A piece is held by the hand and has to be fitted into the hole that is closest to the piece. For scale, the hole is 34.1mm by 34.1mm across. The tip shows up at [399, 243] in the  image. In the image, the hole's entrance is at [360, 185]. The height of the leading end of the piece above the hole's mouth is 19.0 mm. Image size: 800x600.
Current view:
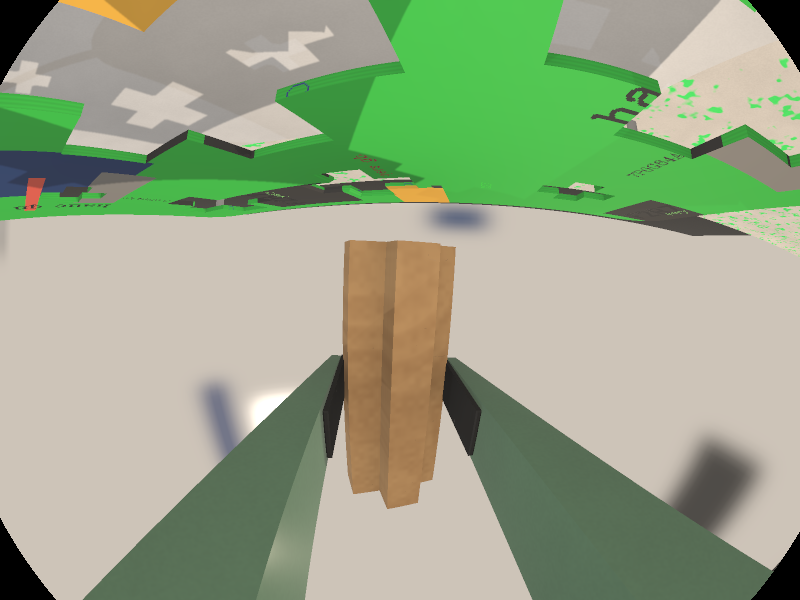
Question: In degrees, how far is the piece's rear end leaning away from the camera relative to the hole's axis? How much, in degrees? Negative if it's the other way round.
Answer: -1.5
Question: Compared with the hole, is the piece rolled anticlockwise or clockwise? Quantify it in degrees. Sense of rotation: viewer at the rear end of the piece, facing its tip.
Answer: clockwise, 32.8 degrees
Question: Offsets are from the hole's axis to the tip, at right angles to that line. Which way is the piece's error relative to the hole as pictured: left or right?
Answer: Right
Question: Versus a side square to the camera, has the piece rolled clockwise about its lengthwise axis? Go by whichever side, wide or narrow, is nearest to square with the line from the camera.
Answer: yes
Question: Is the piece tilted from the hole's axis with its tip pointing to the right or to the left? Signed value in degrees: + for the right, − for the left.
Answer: 1.3
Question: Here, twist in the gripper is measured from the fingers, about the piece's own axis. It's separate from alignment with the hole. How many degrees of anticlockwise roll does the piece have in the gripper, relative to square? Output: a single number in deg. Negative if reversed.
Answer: -13.7
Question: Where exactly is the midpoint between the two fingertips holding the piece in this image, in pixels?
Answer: [393, 374]
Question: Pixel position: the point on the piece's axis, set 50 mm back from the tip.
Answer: [393, 389]
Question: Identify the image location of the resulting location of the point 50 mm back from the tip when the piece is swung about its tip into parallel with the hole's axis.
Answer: [396, 388]
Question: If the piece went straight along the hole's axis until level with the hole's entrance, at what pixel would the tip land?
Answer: [401, 185]
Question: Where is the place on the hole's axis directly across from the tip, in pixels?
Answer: [358, 242]
